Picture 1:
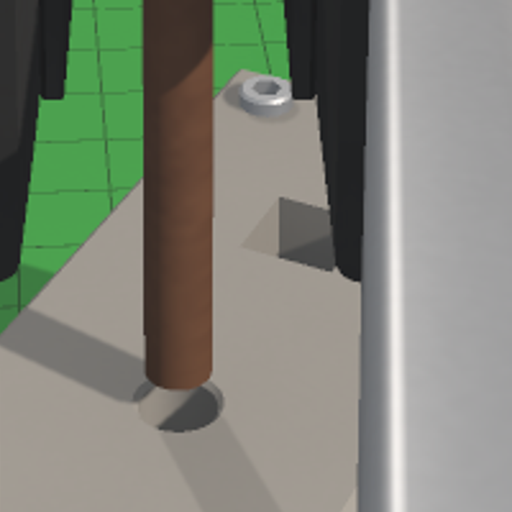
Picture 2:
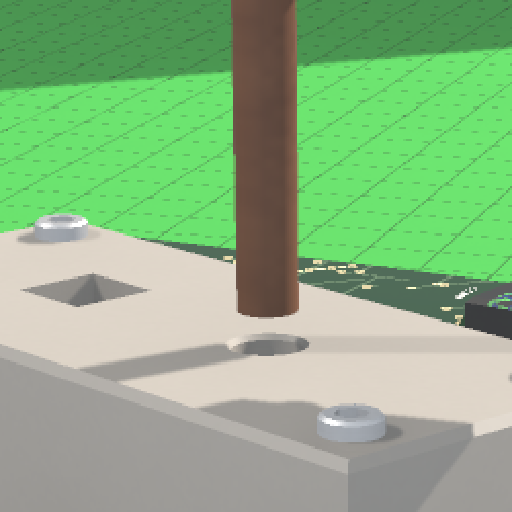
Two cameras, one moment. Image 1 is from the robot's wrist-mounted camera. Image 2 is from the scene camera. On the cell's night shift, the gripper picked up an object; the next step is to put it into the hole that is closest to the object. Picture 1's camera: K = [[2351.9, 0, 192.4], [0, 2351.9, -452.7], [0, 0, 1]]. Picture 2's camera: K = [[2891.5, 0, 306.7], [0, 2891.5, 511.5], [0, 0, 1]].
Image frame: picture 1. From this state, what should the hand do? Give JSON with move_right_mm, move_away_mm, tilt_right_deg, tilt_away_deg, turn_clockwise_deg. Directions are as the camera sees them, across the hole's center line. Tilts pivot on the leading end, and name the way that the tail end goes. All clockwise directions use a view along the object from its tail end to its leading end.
{"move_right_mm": 0.0, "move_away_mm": 0.0, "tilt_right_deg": 0, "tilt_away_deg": 0, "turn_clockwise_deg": 0}
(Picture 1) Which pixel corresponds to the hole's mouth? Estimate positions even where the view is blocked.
(178, 401)
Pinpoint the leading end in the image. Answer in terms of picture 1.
(178, 368)
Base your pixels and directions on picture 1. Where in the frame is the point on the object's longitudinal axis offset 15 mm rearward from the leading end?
(178, 200)
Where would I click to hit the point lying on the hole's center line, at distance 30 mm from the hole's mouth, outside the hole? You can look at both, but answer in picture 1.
(178, 58)
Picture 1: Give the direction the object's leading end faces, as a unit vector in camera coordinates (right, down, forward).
[0.00, 0.95, 0.30]
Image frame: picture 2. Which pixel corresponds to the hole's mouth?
(267, 344)
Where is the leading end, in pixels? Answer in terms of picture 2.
(267, 309)
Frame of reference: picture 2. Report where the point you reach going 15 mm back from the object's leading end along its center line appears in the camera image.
(265, 135)
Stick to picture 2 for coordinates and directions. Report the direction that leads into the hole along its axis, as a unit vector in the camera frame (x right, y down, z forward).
[0.01, 0.95, 0.33]
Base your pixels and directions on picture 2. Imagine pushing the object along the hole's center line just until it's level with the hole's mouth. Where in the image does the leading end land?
(267, 344)
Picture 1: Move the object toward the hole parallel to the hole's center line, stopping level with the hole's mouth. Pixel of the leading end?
(178, 402)
